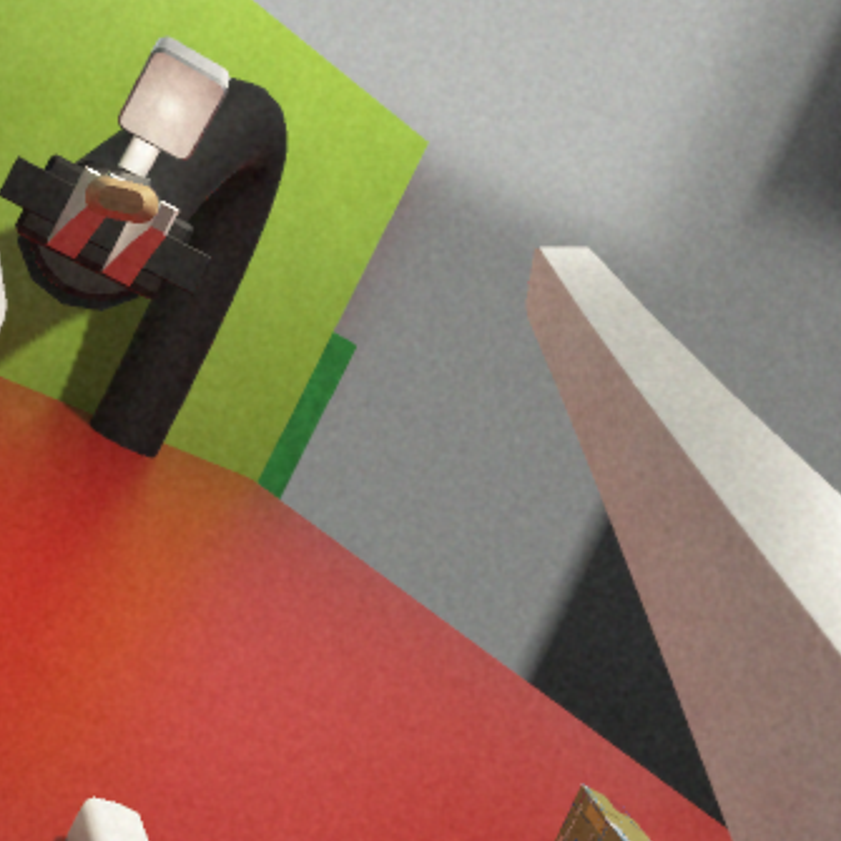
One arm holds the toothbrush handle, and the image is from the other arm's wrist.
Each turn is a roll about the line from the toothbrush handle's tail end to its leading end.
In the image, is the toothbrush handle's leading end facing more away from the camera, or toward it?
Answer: Toward
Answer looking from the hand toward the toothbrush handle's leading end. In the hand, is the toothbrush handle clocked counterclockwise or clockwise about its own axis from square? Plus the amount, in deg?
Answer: Clockwise, 15.6 deg
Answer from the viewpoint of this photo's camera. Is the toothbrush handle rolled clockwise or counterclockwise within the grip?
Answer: Counterclockwise
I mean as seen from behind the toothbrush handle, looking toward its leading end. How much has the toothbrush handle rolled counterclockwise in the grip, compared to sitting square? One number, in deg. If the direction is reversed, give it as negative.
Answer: -15.6
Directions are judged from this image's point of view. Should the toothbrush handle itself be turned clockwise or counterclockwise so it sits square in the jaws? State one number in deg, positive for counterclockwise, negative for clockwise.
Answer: -15.6
